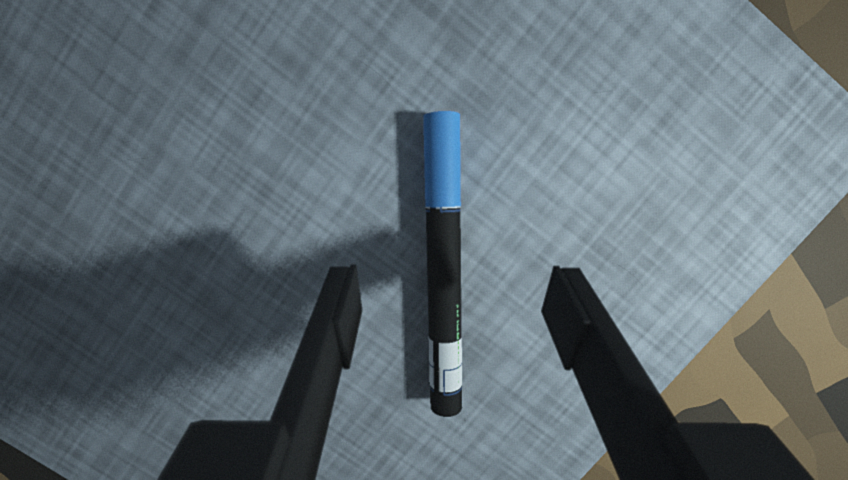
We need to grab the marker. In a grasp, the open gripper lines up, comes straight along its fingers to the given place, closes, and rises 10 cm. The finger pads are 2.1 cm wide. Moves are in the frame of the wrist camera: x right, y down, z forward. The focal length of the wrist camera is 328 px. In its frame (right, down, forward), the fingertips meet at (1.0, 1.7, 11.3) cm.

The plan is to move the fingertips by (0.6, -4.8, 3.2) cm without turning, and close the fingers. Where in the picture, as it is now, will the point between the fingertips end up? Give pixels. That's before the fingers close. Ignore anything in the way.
(461, 169)

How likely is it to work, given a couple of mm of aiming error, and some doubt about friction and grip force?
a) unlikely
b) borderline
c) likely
c

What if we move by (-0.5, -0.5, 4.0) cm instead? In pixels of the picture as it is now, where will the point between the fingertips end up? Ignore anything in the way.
(433, 265)

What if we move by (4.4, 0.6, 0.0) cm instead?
(580, 305)
